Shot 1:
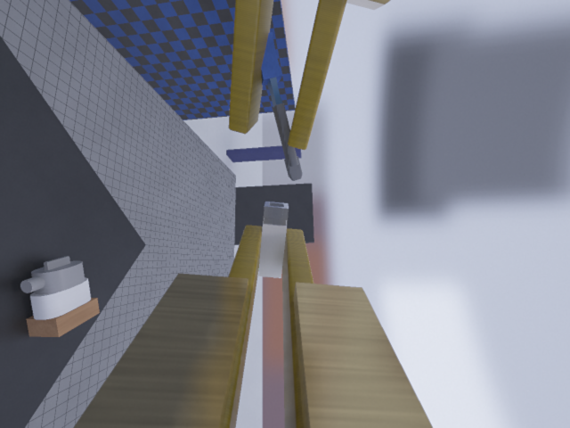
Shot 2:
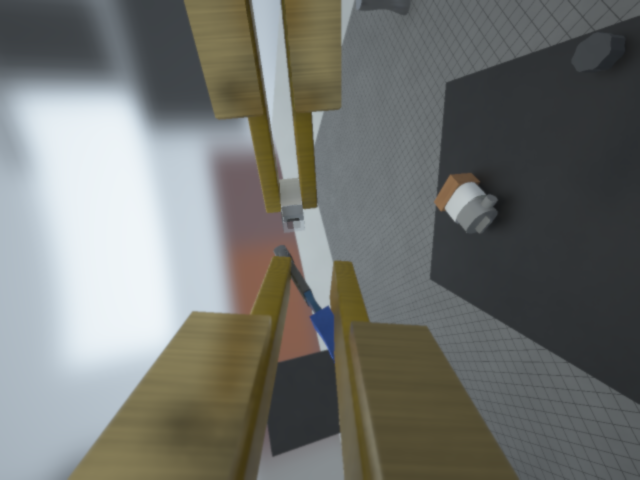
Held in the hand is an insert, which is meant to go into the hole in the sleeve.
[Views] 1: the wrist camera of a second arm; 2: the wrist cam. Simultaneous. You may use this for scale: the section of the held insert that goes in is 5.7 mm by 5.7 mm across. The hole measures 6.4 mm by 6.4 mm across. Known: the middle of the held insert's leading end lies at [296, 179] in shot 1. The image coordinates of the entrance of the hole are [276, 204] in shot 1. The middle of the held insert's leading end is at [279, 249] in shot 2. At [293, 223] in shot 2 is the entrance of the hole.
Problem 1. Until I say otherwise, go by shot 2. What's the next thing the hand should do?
Swing the insert's tail end 21 degrees to the left and 4 degrees away from the viewer, pivoting on its leading end. Roll it 9 degrees clockwise, as seen from its tail end. Shift the insert 7.5 mm to the right and 5.2 mm toward the viewer. Then push it straight in.
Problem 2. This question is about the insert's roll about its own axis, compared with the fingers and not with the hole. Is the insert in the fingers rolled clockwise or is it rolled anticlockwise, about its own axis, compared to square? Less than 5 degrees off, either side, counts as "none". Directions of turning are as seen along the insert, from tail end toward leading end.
Anticlockwise
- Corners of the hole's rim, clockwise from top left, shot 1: [269, 202], [283, 203], [284, 207], [269, 205]
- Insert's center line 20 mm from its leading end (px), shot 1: [284, 134]
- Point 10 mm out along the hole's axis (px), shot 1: [278, 182]
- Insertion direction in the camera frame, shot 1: [-0.10, 0.96, 0.25]
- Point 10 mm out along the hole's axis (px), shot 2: [294, 237]
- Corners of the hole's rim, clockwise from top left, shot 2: [286, 219], [299, 217], [300, 227], [287, 229]
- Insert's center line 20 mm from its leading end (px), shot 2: [297, 278]
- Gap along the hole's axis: 11.4 mm
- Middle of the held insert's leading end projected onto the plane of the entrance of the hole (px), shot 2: [278, 232]
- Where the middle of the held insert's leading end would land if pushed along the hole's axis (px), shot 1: [293, 204]
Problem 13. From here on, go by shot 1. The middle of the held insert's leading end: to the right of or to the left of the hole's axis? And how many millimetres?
Right, 7.6 mm
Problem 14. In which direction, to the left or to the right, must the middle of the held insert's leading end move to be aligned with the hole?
Left
